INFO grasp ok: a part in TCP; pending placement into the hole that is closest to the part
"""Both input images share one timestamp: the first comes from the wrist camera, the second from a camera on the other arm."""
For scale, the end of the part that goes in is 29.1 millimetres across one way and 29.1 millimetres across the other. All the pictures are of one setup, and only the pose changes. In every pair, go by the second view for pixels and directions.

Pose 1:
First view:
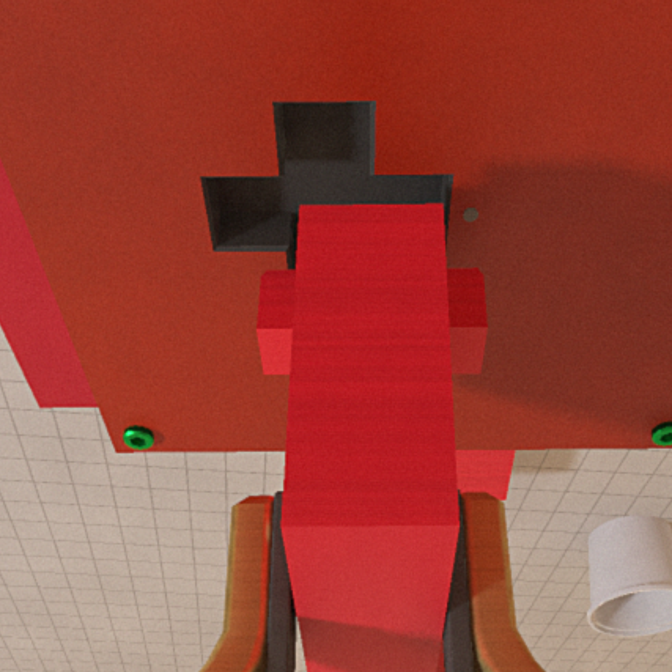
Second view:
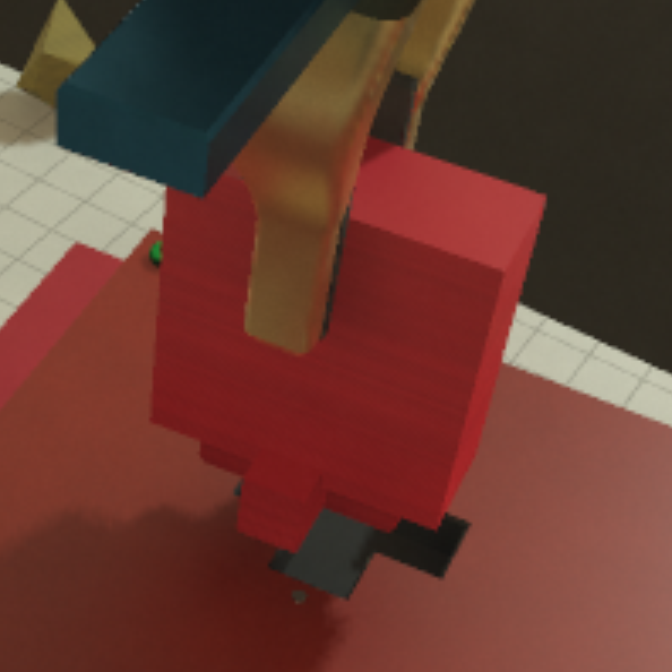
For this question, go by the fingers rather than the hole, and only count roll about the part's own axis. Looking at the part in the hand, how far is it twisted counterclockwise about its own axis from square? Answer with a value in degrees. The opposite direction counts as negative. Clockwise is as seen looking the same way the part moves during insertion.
0

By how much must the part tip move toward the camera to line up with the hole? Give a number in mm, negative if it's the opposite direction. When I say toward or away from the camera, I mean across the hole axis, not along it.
-4
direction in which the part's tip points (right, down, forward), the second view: [-0.09, 0.63, 0.77]
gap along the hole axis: 8 mm

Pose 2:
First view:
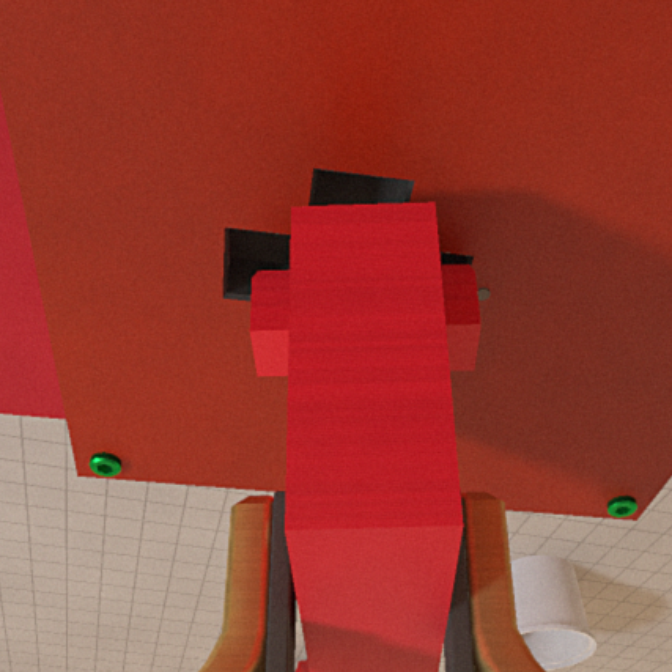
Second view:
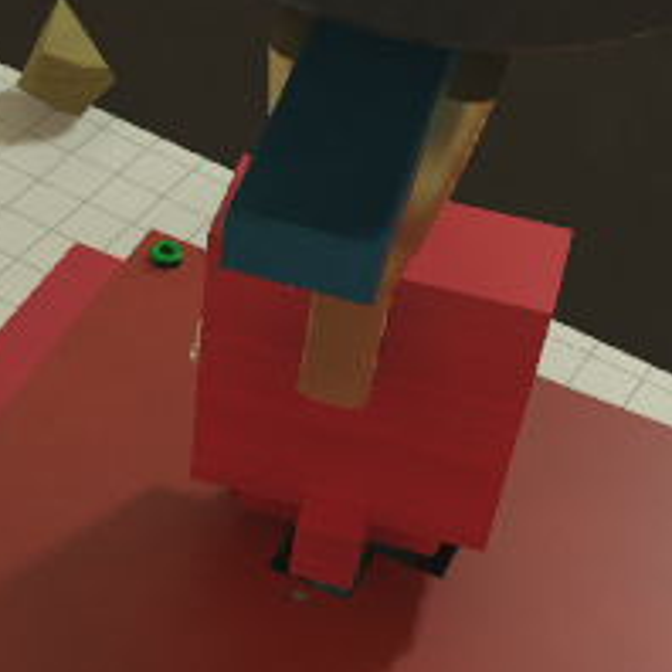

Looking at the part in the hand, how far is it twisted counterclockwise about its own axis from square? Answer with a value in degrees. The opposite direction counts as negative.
0

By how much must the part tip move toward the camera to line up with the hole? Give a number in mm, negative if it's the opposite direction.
-2
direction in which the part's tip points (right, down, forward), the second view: [-0.08, 0.60, 0.79]
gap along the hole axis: 1 mm
